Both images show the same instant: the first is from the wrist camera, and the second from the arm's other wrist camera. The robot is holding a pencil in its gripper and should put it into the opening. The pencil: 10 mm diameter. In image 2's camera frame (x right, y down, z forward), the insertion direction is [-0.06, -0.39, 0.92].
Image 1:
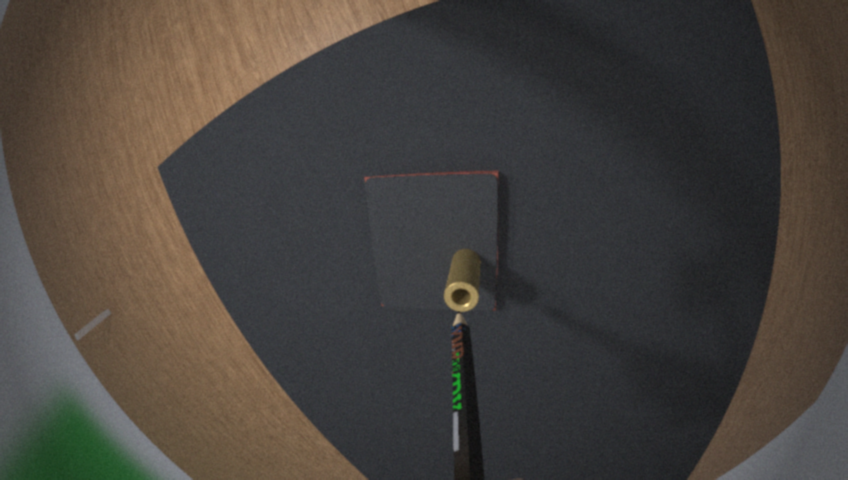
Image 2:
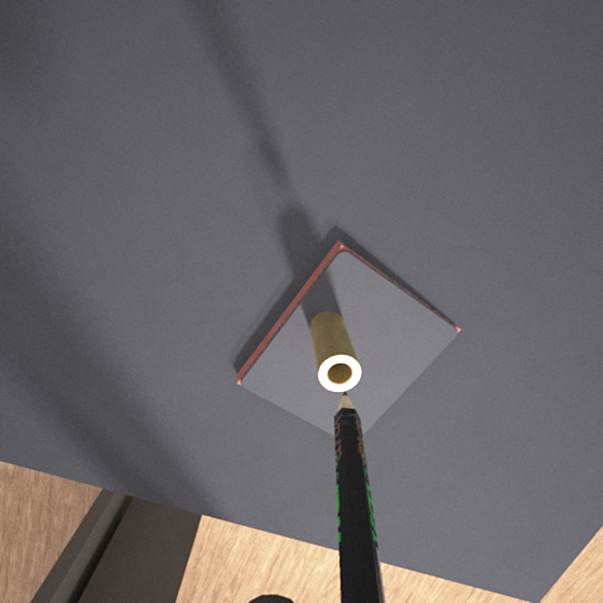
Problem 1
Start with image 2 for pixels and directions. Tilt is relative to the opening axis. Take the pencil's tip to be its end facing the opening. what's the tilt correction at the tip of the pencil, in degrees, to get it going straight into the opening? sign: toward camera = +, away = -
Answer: +4.7°
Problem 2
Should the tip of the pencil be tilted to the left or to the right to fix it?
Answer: The tip should be tilted to the left.
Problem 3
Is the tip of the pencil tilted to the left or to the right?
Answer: The tip is tilted to the right.
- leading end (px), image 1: (459, 311)
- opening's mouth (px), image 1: (461, 297)
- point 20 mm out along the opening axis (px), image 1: (458, 318)
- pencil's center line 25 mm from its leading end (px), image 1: (461, 341)
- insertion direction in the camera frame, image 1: [0.18, -0.37, 0.91]
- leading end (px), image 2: (344, 392)
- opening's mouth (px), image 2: (339, 374)
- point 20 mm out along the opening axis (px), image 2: (347, 402)
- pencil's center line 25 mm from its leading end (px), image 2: (348, 432)
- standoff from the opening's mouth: 1.38 cm
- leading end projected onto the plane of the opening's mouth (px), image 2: (339, 373)
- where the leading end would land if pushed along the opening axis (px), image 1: (461, 297)
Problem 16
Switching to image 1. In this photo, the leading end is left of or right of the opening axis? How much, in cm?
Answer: 0.00 cm
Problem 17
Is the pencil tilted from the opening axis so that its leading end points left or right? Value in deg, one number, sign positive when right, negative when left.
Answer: -7.0
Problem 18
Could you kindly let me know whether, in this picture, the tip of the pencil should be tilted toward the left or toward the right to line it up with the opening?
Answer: The tip should be tilted toward the right.
